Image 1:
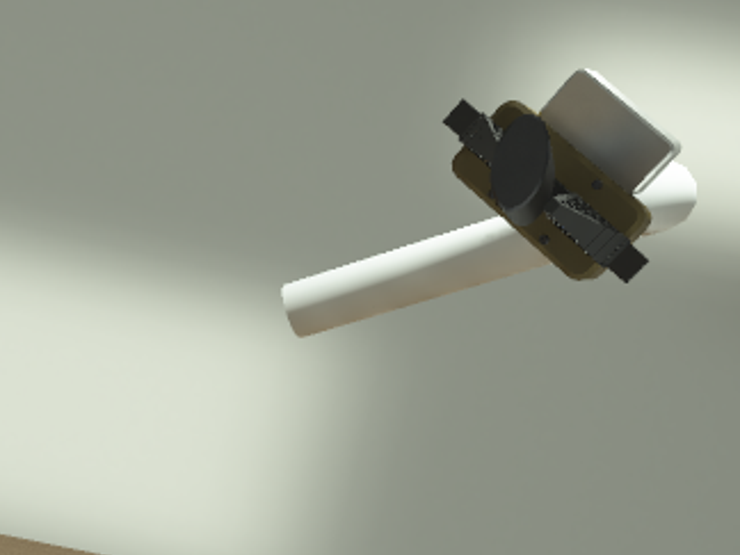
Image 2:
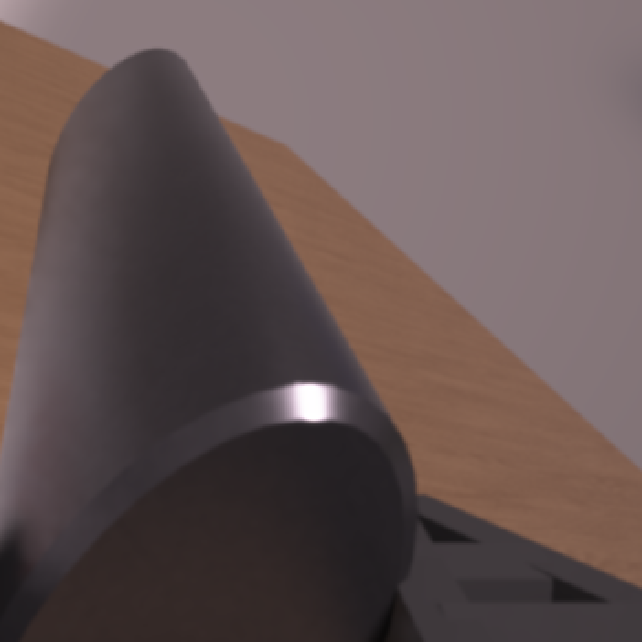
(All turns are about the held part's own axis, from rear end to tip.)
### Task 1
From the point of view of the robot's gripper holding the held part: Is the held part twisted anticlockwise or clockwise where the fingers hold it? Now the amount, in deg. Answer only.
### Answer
clockwise, 31°
